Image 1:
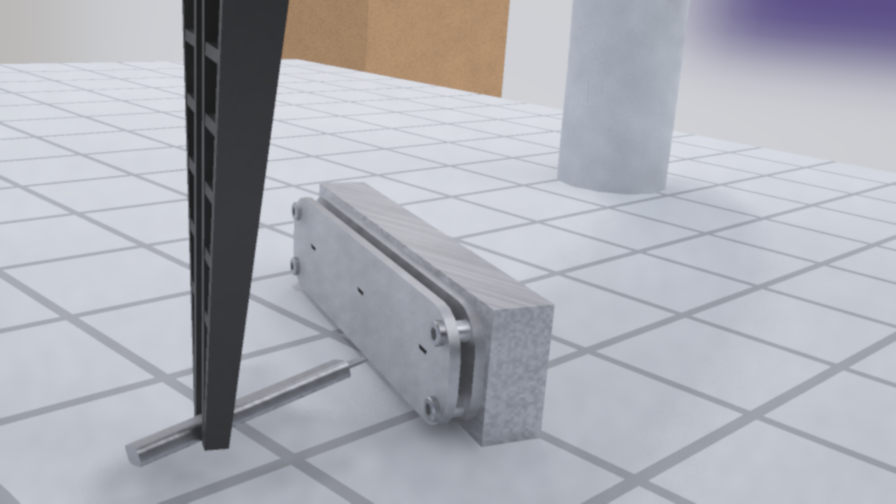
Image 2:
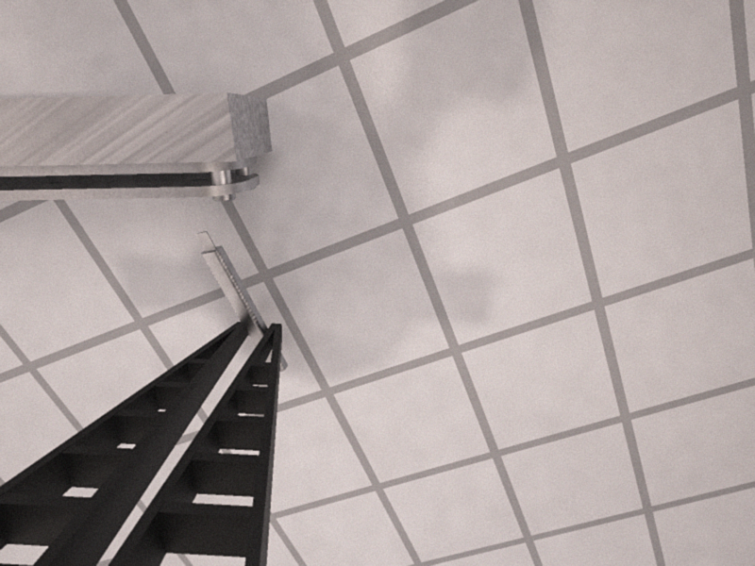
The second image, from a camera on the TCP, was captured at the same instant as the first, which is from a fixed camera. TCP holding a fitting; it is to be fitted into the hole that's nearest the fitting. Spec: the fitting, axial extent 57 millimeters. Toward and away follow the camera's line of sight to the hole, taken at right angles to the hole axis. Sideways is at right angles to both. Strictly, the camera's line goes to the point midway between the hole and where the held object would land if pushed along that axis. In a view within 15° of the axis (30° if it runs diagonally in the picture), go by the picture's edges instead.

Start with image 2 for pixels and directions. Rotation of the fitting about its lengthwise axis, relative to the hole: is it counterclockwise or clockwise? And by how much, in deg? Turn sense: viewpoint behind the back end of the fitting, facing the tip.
counterclockwise, 16°
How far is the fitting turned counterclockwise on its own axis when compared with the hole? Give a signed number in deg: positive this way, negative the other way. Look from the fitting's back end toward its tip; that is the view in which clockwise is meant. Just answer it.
16
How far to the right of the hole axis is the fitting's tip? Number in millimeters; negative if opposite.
-2
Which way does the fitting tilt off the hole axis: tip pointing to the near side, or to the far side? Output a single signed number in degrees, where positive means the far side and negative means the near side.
-1
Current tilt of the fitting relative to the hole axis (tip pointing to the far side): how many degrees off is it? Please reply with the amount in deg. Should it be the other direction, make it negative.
-1
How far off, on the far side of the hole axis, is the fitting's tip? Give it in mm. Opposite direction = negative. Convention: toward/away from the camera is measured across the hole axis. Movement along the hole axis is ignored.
4
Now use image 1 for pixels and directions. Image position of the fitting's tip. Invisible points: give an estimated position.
(363, 359)
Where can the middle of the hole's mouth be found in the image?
(422, 349)
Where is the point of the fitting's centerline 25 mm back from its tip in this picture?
(270, 398)
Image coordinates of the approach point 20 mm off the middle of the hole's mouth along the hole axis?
(341, 357)
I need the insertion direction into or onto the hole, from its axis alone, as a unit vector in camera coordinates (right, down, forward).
[0.91, -0.05, 0.42]
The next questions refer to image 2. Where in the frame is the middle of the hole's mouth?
(202, 189)
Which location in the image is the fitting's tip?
(201, 232)
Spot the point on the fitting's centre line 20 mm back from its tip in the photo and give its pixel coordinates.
(232, 286)
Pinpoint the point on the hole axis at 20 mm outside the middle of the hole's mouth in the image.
(213, 255)
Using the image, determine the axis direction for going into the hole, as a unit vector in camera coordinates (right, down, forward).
[-0.02, -0.93, -0.36]
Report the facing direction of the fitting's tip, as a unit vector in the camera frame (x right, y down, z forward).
[-0.31, -0.83, -0.47]
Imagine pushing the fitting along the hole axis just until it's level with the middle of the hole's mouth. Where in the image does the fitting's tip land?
(193, 188)
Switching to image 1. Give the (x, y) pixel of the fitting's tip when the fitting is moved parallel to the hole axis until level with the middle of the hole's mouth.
(416, 353)
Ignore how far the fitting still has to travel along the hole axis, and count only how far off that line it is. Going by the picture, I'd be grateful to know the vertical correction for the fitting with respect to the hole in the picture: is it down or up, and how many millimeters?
Up, 1 mm
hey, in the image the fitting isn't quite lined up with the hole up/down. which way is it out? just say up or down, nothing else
down
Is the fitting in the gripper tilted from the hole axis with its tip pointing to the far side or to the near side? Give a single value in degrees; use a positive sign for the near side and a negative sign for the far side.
-12
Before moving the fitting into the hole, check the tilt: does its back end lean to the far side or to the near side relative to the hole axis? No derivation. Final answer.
near side
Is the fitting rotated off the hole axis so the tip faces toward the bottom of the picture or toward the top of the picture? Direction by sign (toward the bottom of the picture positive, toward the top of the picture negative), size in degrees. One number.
-14
